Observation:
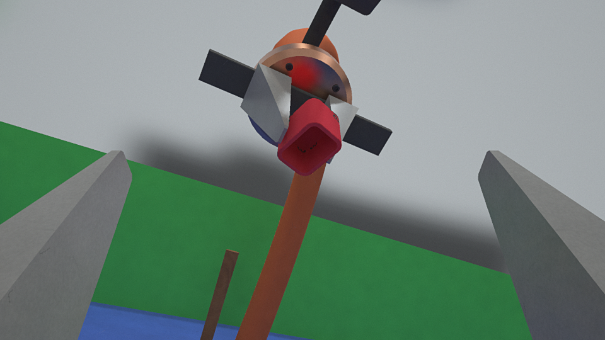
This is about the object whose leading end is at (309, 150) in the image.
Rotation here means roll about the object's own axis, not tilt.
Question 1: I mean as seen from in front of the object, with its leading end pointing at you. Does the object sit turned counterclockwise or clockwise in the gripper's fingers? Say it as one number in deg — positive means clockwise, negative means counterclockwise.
18
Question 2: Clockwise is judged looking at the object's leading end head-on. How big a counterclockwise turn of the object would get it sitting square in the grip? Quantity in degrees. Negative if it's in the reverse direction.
18
